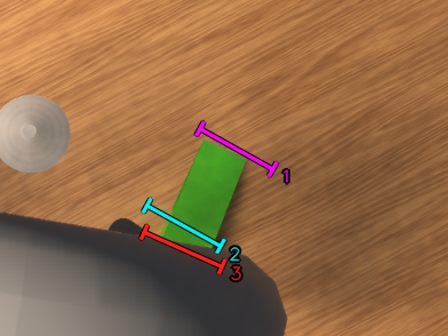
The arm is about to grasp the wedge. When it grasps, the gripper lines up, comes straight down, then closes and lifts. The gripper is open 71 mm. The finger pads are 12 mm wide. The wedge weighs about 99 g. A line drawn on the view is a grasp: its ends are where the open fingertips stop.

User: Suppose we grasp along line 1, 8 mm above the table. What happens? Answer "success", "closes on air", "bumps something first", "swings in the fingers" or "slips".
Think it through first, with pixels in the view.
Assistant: Open fingertips: (200, 128) and (272, 169)
Way in: clear.
Between the pads: nothing. They close 4 mm short of it.
Answer: closes on air
